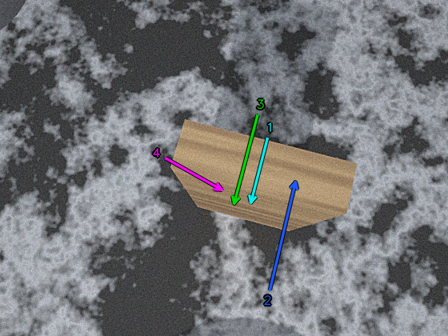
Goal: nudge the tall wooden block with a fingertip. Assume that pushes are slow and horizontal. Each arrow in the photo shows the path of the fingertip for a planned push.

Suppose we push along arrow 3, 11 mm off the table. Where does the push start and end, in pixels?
From (257, 115) to (234, 203)

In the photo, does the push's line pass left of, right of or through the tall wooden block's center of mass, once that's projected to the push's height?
Left of it

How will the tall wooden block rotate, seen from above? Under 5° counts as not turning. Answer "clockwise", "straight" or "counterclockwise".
counterclockwise
